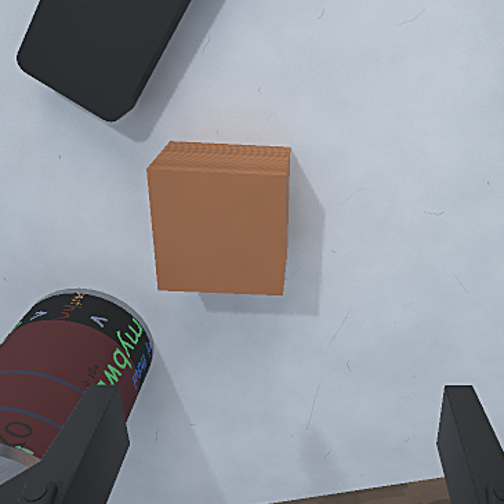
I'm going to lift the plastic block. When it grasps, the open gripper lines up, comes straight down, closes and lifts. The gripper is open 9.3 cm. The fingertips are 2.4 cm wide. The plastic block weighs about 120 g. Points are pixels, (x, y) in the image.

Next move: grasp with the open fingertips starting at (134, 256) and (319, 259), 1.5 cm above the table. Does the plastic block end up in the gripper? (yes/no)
yes
